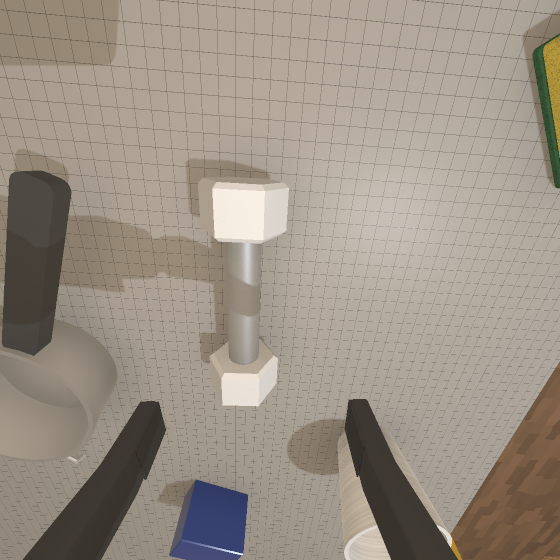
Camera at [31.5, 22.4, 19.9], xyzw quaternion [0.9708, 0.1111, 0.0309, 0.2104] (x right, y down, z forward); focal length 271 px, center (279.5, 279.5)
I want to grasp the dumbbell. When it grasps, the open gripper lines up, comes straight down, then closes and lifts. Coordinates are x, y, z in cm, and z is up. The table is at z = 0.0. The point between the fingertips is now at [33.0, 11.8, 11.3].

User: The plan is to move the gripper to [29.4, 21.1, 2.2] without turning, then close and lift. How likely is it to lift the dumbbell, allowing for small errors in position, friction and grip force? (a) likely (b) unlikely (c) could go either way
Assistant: b

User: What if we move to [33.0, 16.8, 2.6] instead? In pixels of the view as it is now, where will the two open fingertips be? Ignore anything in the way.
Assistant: [216, 251] and [340, 251]

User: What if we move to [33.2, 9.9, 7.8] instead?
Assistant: [187, 387] and [325, 385]

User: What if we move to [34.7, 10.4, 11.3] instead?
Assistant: [198, 441] and [371, 439]

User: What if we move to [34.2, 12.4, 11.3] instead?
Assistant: [190, 410] and [375, 408]

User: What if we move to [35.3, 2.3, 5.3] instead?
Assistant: [214, 436] and [317, 435]

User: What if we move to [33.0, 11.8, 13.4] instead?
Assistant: [141, 465] and [359, 462]

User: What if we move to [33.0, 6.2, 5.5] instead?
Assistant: [188, 399] and [302, 398]
